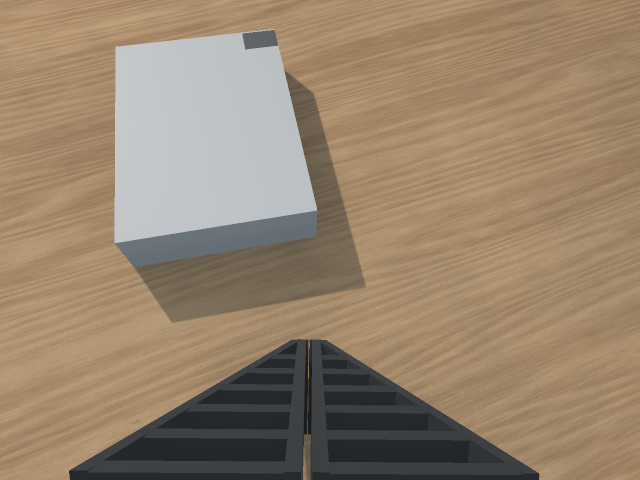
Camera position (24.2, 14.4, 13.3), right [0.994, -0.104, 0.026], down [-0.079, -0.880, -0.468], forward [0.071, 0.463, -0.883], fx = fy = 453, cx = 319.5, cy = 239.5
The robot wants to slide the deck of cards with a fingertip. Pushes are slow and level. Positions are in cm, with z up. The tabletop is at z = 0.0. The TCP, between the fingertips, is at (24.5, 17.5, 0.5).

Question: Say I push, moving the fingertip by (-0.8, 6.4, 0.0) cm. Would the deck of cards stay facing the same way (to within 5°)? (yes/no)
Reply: no
